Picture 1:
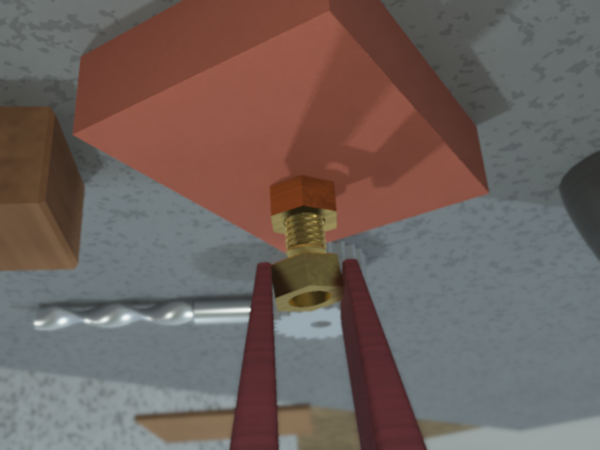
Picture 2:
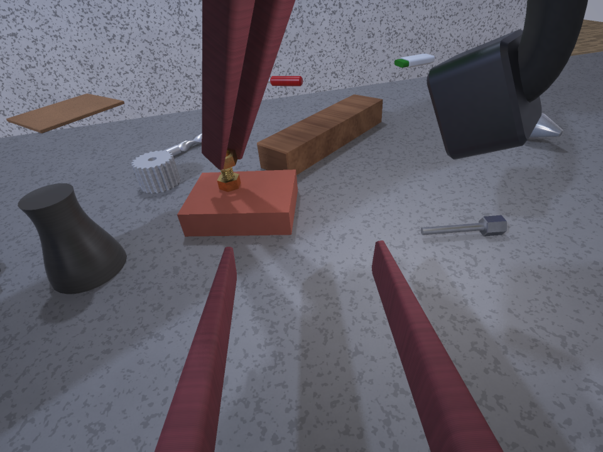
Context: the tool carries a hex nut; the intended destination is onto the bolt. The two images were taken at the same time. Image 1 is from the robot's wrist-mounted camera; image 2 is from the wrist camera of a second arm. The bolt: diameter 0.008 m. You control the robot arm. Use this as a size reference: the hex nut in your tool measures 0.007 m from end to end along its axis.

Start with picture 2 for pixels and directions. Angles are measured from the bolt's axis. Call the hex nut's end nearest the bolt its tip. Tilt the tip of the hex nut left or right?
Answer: Left
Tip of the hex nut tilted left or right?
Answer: Right
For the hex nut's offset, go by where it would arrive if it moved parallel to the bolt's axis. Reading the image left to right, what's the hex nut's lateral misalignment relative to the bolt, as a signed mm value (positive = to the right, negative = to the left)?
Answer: +1.2 mm
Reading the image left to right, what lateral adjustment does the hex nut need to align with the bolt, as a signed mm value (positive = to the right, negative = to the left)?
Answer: -1.2 mm
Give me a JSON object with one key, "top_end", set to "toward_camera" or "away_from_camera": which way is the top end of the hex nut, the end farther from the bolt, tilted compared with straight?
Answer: {"top_end": "toward_camera"}
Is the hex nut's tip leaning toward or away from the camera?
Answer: It's leaning away from the camera.
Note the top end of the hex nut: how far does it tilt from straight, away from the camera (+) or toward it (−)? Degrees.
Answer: -4°
